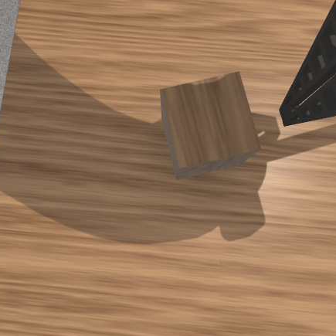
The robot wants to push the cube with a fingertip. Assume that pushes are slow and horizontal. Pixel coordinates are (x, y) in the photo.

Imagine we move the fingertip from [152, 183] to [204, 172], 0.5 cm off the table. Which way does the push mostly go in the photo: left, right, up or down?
right

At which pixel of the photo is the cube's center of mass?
[204, 131]

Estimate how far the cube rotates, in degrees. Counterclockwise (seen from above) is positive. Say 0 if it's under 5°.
17
